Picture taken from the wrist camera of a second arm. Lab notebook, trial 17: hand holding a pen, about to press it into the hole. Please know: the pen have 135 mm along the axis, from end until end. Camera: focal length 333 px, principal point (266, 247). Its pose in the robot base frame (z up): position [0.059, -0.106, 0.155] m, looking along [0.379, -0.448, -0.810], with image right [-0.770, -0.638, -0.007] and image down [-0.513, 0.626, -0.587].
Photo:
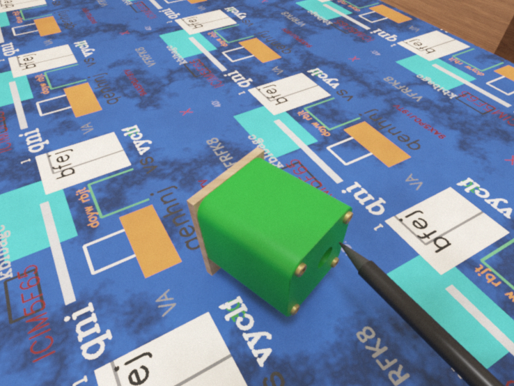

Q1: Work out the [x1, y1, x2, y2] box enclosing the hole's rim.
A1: [317, 246, 332, 268]
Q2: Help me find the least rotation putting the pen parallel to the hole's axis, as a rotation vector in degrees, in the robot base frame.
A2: [0, -2, 17]
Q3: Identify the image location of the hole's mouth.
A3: (325, 257)
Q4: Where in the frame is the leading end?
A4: (339, 242)
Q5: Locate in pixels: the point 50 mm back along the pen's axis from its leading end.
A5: (430, 331)
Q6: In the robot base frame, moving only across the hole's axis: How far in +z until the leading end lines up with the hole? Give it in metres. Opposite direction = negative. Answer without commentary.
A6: -0.004
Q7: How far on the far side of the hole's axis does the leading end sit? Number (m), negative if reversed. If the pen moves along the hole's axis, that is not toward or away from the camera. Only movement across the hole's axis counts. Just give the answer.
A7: 0.002
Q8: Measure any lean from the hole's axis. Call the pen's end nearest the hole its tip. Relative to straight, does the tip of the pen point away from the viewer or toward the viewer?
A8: away
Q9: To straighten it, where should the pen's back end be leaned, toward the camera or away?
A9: It should be leaned away from the camera.
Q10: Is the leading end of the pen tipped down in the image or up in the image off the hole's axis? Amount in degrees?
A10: Up, 13°
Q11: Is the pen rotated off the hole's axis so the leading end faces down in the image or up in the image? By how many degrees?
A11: Up, 13°
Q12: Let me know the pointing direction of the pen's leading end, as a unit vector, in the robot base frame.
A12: [0.95, -0.30, -0.04]
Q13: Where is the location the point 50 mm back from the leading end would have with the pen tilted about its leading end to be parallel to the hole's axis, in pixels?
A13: (450, 308)
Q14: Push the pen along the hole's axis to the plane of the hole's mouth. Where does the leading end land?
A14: (336, 240)
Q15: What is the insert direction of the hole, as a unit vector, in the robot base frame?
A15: [1.00, 0.00, 0.00]
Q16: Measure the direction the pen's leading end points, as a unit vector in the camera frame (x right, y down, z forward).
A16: [-0.55, -0.65, 0.53]
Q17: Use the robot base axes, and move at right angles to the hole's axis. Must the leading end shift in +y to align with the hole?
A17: Yes
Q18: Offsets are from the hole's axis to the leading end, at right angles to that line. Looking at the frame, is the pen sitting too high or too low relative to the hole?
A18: Too high
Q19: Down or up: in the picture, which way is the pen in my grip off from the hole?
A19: up
